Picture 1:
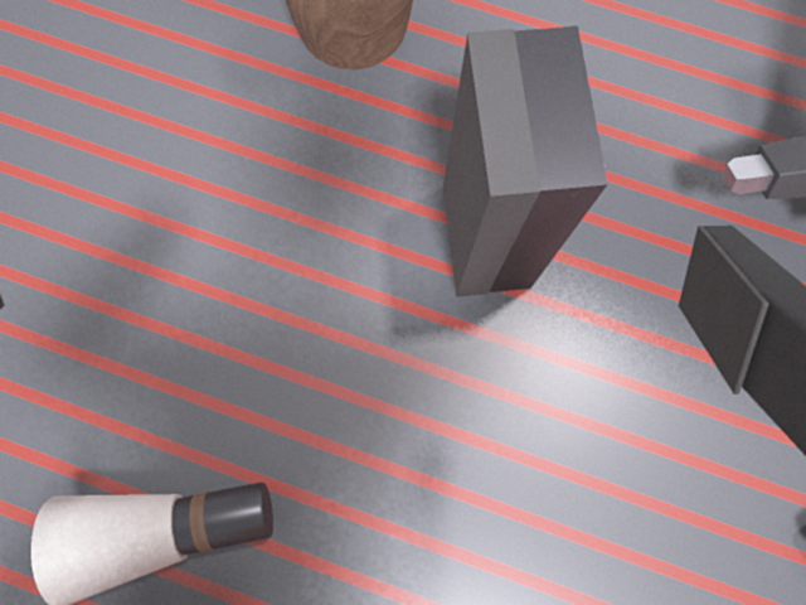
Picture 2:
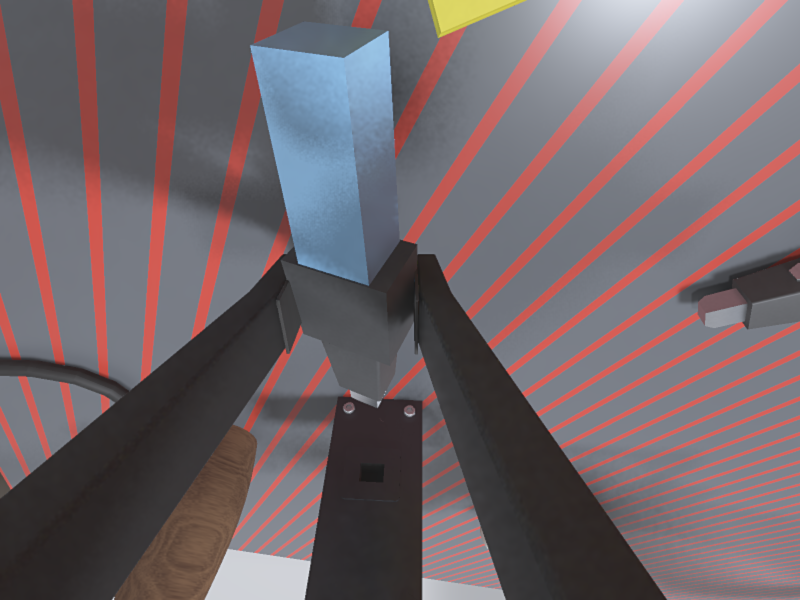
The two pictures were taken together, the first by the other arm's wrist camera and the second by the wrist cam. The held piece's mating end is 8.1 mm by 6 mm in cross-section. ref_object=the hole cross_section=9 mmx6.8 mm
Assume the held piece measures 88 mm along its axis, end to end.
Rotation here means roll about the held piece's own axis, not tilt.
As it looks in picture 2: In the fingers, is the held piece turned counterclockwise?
no

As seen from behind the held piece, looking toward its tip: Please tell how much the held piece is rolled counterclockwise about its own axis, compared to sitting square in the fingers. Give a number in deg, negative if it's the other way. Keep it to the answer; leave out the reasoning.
-23
